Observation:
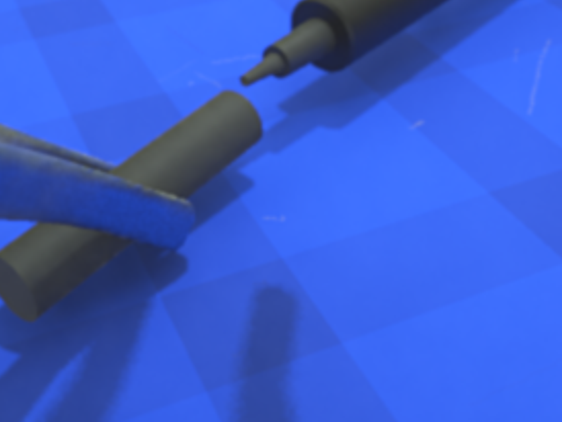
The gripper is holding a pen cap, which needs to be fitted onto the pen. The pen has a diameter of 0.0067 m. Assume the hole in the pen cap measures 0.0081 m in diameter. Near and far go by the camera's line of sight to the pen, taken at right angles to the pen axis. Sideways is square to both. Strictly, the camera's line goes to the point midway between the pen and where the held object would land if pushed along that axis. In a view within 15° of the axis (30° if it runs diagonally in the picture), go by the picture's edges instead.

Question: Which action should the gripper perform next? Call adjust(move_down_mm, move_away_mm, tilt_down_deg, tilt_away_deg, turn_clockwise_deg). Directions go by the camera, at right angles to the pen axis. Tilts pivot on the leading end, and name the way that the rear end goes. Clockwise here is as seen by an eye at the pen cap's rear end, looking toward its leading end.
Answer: adjust(-4.4, -2.9, -4, -2, 0)
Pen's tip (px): (244, 81)
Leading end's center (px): (239, 116)
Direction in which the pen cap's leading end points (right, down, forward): [0.63, -0.41, 0.66]
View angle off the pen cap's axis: 54°
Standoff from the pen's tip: 0.0021 m
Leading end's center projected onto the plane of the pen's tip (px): (248, 111)
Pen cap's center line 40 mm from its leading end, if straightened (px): (36, 245)
